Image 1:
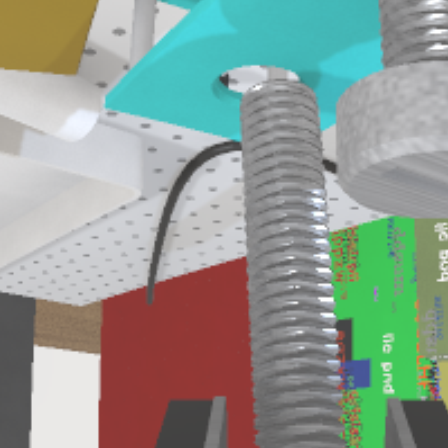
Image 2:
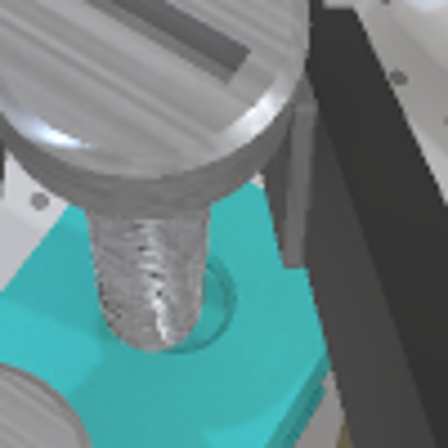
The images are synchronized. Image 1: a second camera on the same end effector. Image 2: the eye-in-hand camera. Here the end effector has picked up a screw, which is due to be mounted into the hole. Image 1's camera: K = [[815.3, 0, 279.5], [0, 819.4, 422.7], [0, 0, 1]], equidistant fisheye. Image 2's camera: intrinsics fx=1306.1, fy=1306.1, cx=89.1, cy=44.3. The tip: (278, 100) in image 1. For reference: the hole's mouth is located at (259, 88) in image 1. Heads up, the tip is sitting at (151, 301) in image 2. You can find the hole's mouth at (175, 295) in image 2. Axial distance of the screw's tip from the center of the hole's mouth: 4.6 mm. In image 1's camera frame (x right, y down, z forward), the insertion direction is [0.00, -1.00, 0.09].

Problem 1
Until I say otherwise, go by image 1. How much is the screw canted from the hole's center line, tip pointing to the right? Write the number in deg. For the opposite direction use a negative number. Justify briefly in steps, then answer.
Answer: Tip at (278, 100)
50 mm back along its center line: (293, 332)
If it were straight, that would be at (278, 344)
The difference has a component of 14.1 px to the right
At about 5.54 px/mm, that's 14.1 / 5.54 = 2.5 mm
Its rear end leans asin(2.5 / 50) = 3° that way, so its tip points to the left
Answer: -3
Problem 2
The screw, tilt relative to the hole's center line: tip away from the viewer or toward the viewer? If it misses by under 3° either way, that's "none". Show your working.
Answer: If it were straight, the screw would be seen about 62° from end-on
It's seen about 53° from end-on
Its rear end leans 62 - 53 = 9° toward the viewer, so its tip points away from the viewer
Answer: away
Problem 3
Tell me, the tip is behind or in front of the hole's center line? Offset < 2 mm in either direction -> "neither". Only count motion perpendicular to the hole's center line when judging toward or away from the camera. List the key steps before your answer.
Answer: Image 1: tip at (278, 100), hole at (259, 88)
Image 2: tip at (151, 301), hole at (175, 295)
Let g be the gap along the axis, d the offset away from image 1's camera, and s the offset to the right in image 1
s ≈ 4.0 mm
In image 1 it looks 2.4 mm out along the axis: 0.88 g + 0.48 d - 0.01 s = 2.4
In image 2 it looks -1.5 mm out along the axis: 0.42 g + 0.9 d - 0.13 s = -1.5
Solving: g = 4.5 mm, d = -3.2 mm
Answer: in front
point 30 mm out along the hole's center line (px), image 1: (257, 223)
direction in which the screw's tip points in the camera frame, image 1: [-0.05, -0.97, 0.24]
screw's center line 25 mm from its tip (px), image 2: (149, 253)
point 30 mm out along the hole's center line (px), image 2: (186, 205)
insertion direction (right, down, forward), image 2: [0.00, 0.58, 0.82]
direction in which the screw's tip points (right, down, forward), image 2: [0.05, 0.44, 0.89]
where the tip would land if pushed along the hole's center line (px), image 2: (150, 314)
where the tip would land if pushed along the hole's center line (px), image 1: (278, 81)
